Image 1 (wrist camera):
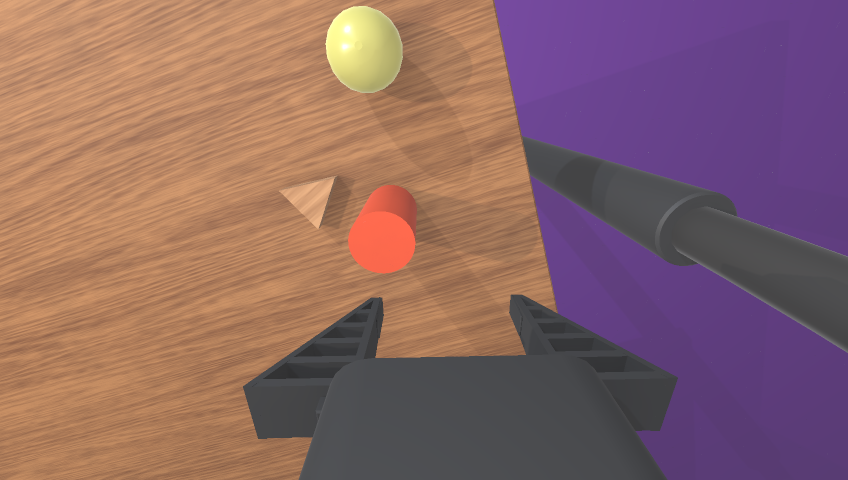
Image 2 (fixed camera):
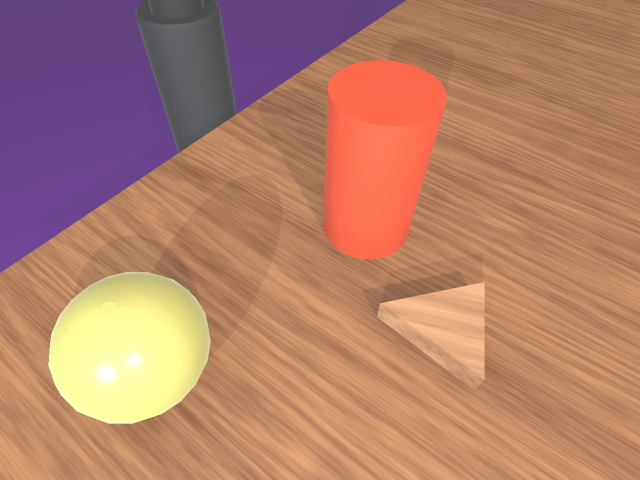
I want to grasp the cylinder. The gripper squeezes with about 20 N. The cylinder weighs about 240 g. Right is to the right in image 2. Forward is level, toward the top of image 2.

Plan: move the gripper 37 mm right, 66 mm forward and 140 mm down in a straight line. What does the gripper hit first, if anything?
Nothing
